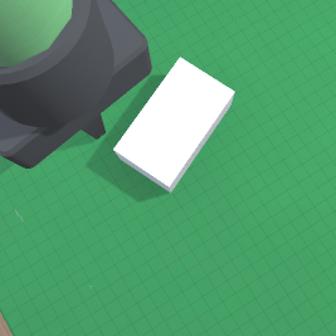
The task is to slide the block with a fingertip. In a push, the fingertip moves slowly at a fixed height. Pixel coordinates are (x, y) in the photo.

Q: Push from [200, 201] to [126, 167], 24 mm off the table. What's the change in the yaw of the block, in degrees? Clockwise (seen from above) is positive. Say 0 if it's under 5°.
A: 34
